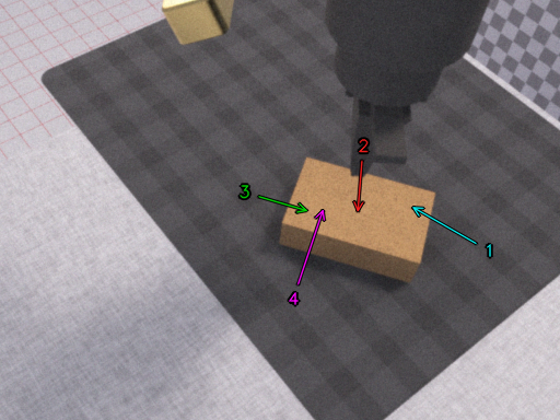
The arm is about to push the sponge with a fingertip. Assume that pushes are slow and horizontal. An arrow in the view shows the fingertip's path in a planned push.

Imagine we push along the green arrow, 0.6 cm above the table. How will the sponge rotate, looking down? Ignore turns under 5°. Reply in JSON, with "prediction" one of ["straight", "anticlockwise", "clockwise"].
{"prediction": "straight"}
